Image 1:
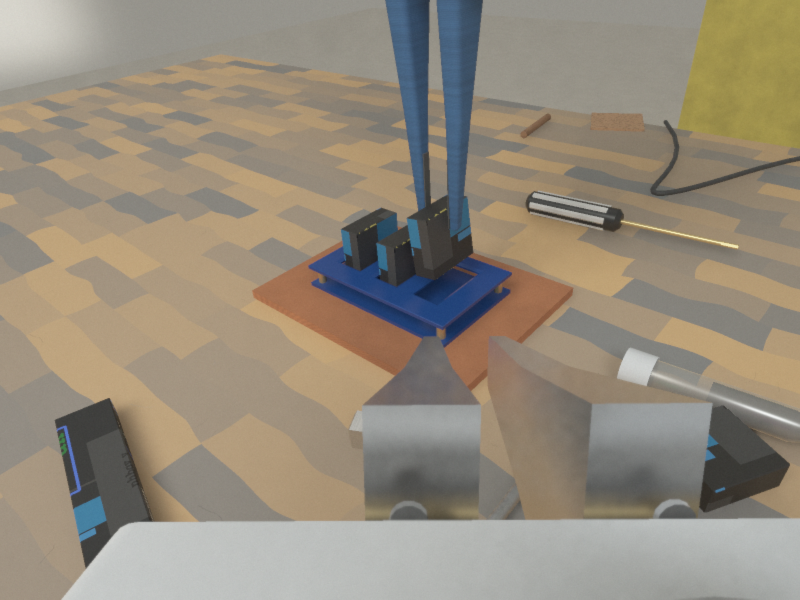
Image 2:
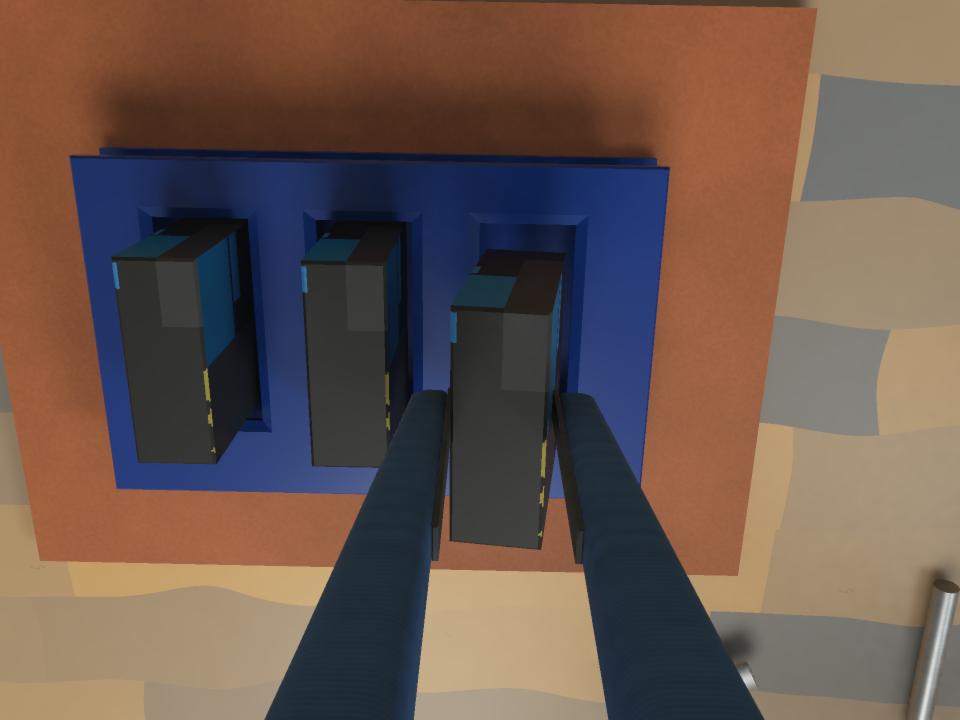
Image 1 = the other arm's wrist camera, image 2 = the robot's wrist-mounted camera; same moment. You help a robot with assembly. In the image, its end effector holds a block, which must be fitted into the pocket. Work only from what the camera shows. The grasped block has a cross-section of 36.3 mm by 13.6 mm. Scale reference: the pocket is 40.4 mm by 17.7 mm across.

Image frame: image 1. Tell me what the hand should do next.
Swing the block's tail end 6° right and 5° toward the camera, pivoting on its leading end. Then guide it straight in.
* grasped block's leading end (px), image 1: x=445, y=264
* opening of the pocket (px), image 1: x=446, y=281
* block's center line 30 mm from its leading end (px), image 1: x=438, y=215
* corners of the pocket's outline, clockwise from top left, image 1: x=412, y=292, x=455, y=262, x=479, y=271, x=437, y=302
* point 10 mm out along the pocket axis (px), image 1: x=446, y=266
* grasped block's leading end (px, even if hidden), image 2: x=522, y=350
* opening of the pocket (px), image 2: x=524, y=331
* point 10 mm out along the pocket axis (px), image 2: x=526, y=348
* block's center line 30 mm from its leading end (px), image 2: x=502, y=418
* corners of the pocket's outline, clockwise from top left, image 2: x=479, y=224, x=576, y=226, x=565, y=429, x=476, y=427
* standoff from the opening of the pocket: 11 mm
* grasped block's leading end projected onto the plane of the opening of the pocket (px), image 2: x=520, y=331
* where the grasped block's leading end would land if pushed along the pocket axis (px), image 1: x=445, y=281
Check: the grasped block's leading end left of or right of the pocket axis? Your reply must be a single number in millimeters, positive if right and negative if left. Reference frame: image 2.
-1
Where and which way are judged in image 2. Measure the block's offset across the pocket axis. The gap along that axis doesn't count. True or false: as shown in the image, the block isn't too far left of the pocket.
False
